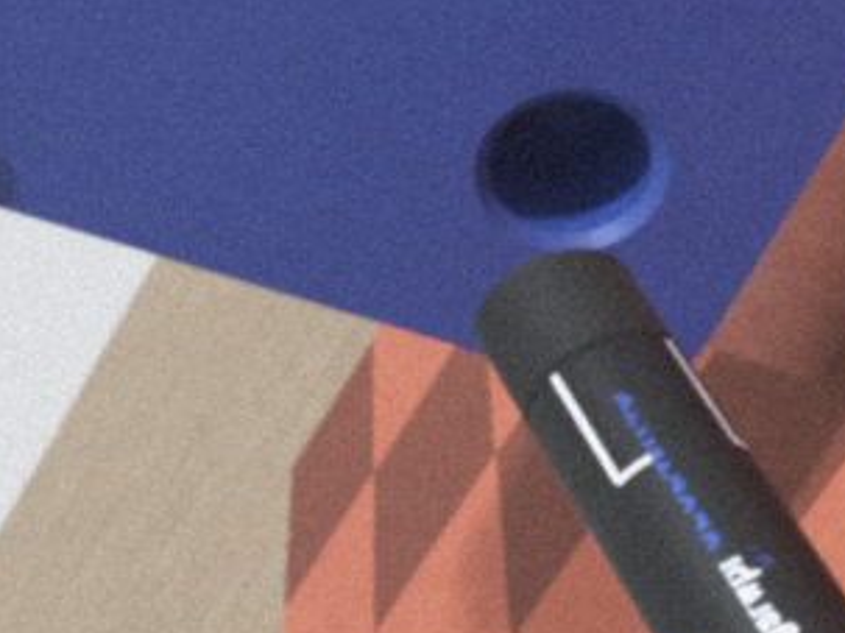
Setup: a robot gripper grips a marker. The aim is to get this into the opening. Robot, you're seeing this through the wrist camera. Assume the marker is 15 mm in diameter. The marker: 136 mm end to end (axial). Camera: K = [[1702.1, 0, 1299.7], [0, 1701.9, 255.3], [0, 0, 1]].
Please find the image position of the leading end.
(550, 300)
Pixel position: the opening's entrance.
(574, 172)
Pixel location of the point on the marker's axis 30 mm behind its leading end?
(690, 521)
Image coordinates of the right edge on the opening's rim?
(653, 154)
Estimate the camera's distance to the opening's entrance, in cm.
21.2 cm
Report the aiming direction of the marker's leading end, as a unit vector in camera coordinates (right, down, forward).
[-0.62, -0.64, 0.46]
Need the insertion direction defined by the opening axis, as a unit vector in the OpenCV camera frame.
[-0.46, -0.48, 0.75]
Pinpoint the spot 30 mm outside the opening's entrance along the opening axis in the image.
(614, 304)
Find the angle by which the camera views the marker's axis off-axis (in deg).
49°
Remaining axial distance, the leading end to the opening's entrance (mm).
33.5 mm
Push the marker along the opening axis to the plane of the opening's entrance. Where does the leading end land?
(512, 150)
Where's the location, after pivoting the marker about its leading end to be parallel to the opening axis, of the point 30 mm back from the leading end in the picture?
(595, 479)
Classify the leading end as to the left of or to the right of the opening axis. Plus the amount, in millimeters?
left, 5.6 mm
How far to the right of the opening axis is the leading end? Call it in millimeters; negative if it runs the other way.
-5.6
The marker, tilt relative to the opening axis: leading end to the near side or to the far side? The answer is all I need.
near side
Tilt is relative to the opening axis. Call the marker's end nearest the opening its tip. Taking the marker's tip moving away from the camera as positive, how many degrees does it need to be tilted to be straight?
18°
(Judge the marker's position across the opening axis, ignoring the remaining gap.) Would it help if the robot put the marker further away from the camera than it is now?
Yes
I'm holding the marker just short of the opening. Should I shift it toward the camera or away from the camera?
I should shift it away from the camera.
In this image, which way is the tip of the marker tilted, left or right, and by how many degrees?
Left, 12 degrees
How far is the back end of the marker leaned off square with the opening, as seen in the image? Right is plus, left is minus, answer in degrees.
12°
